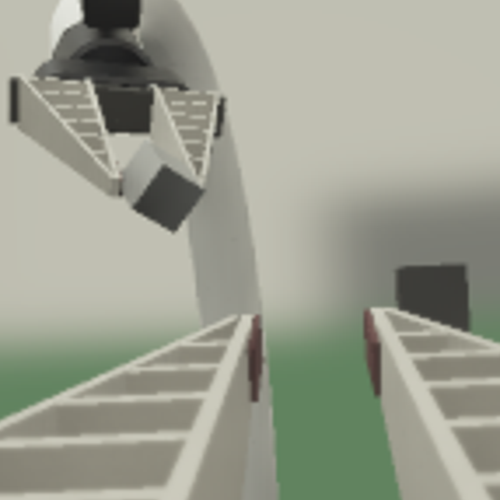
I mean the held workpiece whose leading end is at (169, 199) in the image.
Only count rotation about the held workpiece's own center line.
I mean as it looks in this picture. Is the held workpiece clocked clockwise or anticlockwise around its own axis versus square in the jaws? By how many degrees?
30° clockwise

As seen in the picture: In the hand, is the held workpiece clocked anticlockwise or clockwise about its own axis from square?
clockwise

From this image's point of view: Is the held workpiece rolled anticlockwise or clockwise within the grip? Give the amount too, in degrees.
30° clockwise

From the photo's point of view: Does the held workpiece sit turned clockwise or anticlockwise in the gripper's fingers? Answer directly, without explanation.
clockwise
